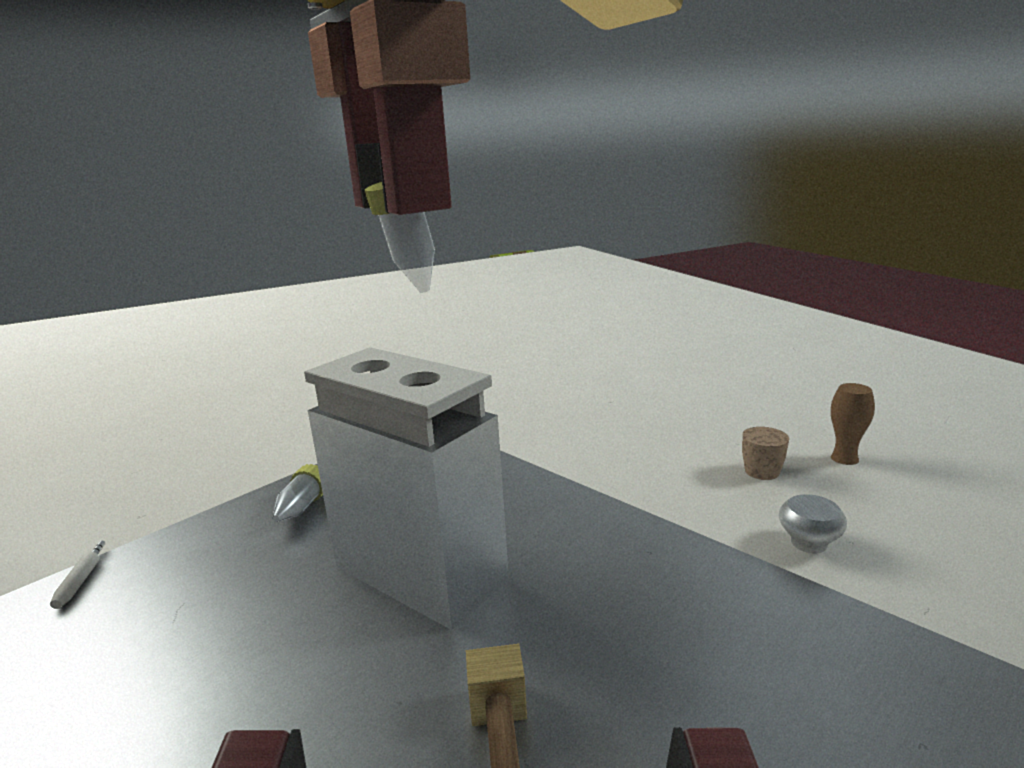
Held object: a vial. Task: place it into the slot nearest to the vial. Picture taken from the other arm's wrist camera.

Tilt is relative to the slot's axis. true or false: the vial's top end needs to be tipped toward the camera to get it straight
false

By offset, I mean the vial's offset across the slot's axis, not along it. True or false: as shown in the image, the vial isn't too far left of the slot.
True

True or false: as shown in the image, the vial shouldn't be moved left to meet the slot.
False

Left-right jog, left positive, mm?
5.9 mm

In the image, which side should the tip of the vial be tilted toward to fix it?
Left

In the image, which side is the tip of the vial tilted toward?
Right

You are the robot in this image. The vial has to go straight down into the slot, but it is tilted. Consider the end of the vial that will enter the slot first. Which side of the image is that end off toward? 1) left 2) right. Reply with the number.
2
